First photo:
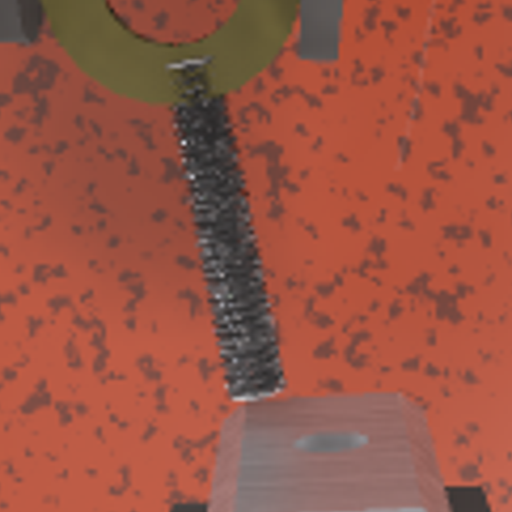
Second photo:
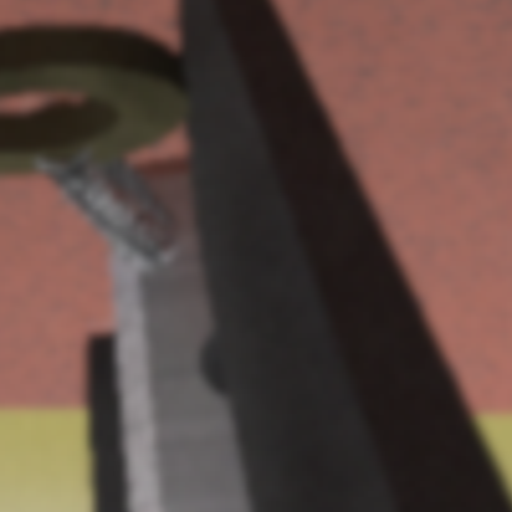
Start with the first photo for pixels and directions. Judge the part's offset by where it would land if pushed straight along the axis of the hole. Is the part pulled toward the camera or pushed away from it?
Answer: pushed
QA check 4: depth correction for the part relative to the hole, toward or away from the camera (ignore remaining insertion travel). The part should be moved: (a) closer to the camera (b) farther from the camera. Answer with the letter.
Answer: a
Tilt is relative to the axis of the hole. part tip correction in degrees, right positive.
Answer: -8
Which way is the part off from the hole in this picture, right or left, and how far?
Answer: Left, 5.4 mm
